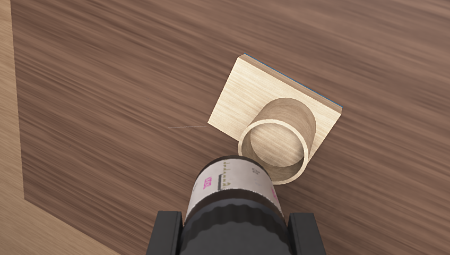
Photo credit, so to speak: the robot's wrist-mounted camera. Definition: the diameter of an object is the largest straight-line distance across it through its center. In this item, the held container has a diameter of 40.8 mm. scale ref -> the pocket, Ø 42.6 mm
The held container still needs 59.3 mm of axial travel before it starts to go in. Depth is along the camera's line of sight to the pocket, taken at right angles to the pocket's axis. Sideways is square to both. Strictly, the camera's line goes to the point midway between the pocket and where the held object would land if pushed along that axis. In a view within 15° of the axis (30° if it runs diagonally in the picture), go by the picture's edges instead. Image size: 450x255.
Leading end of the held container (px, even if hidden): (233, 191)
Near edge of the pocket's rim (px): (286, 127)
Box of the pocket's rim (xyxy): [241, 122, 304, 181]
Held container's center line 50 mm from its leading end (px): (235, 249)
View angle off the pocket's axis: 27°
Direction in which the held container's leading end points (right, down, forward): [0.01, -0.23, 0.97]
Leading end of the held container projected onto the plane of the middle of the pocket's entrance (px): (261, 147)
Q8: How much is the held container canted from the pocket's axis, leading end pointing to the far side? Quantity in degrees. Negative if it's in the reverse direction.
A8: 15
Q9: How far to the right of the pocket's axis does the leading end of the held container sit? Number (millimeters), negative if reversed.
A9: -8.0
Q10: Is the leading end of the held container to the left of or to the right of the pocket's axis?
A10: Left
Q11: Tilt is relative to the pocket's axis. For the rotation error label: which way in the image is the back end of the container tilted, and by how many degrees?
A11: Right, 14°
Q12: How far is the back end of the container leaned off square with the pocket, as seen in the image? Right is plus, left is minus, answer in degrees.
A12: 14°
